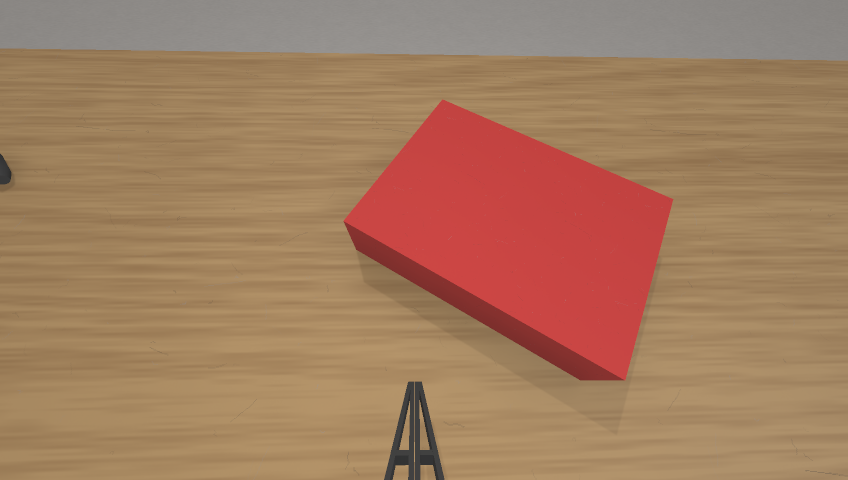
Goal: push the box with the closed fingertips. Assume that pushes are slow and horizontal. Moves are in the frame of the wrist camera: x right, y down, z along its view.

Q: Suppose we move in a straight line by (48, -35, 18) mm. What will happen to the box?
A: It slides, and turns counterclockwise by about 10° (seen from above).

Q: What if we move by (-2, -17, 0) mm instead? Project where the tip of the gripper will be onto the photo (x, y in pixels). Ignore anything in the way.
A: (409, 343)

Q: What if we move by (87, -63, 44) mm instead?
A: (578, 228)
